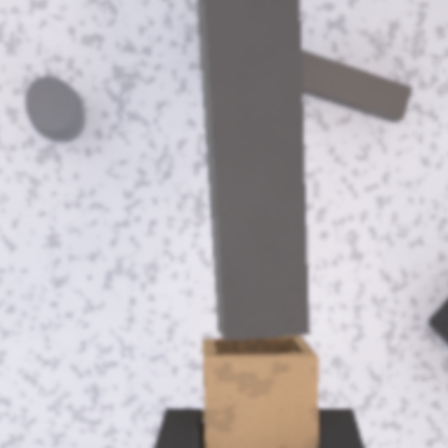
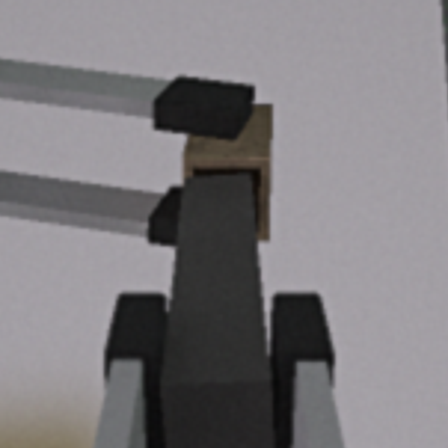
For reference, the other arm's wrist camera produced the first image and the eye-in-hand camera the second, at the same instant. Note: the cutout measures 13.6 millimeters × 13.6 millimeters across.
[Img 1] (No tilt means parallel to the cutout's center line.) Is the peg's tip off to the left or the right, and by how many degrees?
The right, 2°
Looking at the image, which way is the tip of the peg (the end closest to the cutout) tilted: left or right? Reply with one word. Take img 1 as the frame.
right
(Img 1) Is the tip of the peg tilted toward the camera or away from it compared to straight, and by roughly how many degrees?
Toward the camera, 3°
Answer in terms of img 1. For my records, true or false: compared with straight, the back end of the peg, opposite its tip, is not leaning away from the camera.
False
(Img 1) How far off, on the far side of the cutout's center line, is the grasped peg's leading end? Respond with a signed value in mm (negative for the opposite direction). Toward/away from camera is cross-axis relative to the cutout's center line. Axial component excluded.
-1.2
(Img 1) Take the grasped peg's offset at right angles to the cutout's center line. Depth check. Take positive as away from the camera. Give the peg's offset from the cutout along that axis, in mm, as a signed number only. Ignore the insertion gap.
-1.2
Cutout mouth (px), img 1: (256, 345)
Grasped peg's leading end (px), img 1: (261, 332)
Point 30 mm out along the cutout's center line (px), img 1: (254, 146)
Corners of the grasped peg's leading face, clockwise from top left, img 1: (217, 331), (294, 326), (310, 334), (225, 340)
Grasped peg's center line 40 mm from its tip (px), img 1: (248, 56)
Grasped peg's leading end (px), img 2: (219, 207)
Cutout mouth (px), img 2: (226, 200)
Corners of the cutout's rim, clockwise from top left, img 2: (192, 167), (260, 168), (259, 233), (193, 231)
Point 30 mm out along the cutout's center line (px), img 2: (218, 257)
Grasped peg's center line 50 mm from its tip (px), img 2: (219, 306)
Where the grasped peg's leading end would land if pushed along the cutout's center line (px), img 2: (219, 204)
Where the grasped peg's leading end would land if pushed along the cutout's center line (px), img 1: (261, 347)
